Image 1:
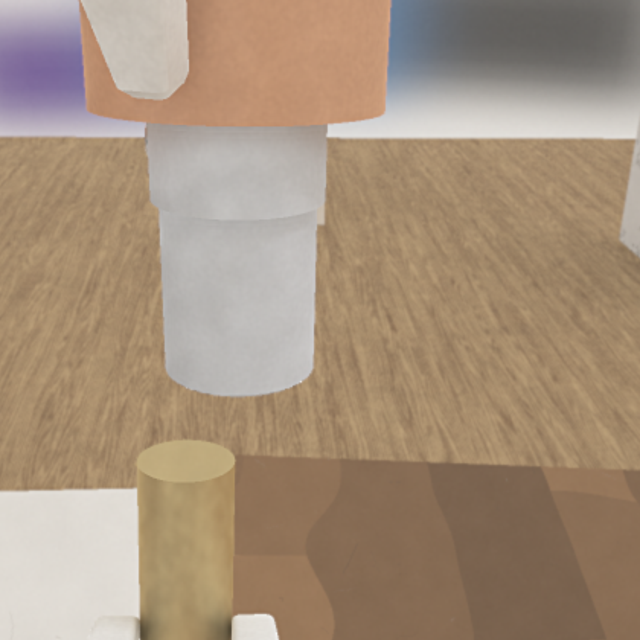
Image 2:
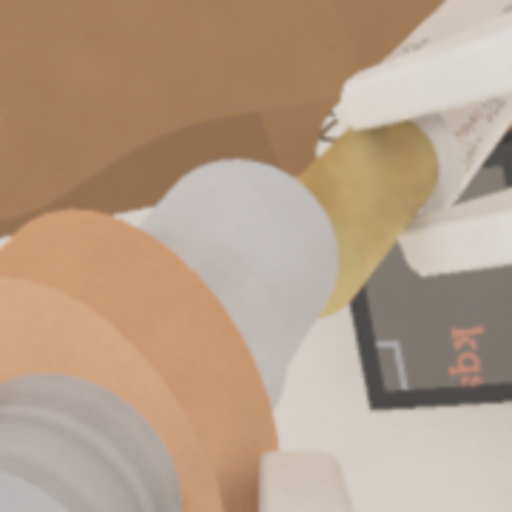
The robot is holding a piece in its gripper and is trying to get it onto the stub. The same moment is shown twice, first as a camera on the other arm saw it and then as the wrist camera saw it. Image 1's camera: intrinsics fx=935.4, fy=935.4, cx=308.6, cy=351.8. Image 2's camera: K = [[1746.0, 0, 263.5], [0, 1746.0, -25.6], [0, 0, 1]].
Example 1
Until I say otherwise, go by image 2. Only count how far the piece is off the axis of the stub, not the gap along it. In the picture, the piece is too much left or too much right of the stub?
Too much left
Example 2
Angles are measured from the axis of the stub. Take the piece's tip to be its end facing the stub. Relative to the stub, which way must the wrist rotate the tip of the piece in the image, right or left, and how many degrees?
Right, 4 degrees
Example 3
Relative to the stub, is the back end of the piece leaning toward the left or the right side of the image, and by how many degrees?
Toward the right side, 4 degrees
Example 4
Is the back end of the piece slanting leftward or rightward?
It slants rightward.
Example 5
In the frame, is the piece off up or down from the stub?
up
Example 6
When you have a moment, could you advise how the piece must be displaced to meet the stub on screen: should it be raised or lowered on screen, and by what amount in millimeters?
Lowered, 7 mm
